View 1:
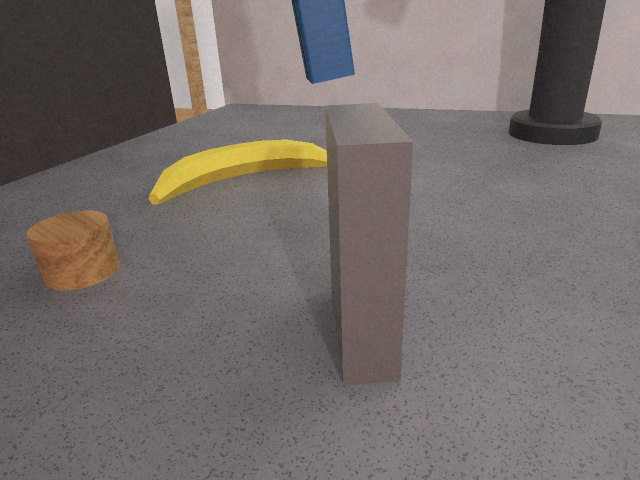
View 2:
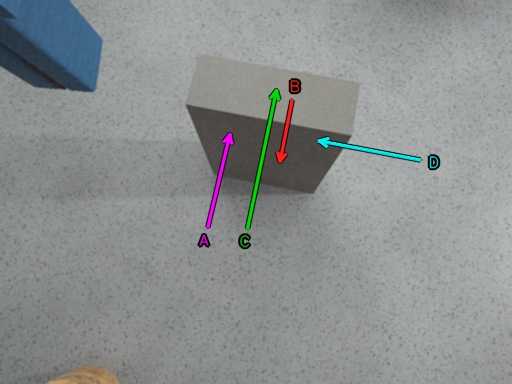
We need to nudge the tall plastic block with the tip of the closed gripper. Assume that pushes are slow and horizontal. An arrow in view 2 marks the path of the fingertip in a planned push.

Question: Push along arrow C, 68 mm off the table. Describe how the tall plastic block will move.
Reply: It starts to tip over.

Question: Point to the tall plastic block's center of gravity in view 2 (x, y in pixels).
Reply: (269, 139)
